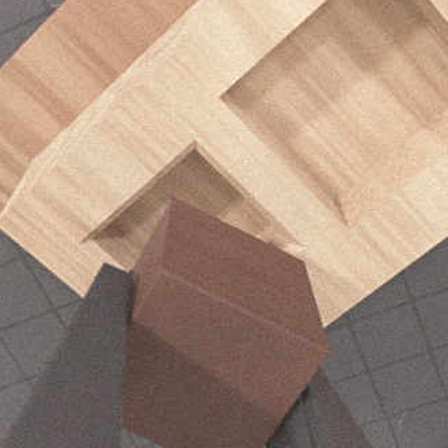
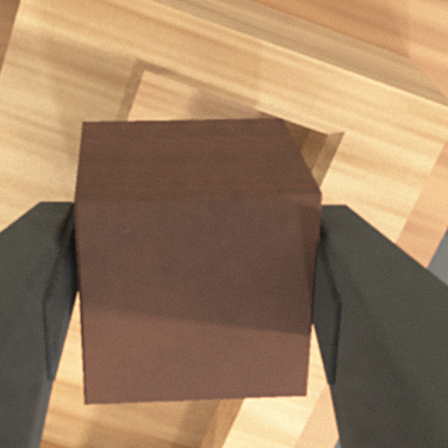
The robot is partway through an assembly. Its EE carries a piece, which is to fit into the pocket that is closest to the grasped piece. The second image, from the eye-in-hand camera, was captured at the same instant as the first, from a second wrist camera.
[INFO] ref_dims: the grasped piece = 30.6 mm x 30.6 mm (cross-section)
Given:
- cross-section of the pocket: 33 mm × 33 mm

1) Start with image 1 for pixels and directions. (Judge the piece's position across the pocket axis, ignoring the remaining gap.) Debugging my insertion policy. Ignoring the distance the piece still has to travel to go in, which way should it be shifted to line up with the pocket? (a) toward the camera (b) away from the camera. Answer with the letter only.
a

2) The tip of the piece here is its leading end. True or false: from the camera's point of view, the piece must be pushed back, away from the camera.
False

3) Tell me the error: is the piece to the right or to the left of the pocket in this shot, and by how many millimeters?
To the right, 2.3 millimeters

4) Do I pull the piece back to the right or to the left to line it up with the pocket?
left

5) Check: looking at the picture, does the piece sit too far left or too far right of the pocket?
Too far right

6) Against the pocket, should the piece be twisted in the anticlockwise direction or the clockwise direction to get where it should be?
clockwise

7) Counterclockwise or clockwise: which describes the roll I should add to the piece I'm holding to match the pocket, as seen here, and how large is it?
Clockwise, 19.2°.

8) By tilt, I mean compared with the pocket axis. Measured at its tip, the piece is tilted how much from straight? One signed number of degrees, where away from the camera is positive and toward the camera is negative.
+3.8°

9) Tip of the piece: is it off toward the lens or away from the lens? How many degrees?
Away from the lens, 3.8°

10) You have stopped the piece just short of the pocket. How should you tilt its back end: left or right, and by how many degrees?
Right, 3.3°
